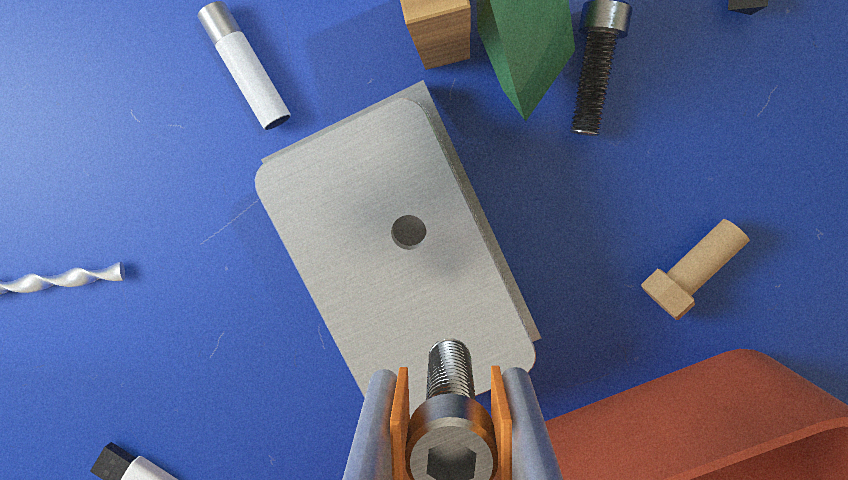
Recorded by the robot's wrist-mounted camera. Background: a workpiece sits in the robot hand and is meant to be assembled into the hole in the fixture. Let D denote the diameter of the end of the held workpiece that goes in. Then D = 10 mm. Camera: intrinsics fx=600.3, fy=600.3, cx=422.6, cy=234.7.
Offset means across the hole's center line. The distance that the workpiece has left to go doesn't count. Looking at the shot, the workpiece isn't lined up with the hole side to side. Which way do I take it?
Left
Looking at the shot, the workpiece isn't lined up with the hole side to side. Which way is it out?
Right
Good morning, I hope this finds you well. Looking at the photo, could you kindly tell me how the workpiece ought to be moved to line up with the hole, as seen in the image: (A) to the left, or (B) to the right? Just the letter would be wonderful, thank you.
A
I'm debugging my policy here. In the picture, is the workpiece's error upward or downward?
Downward
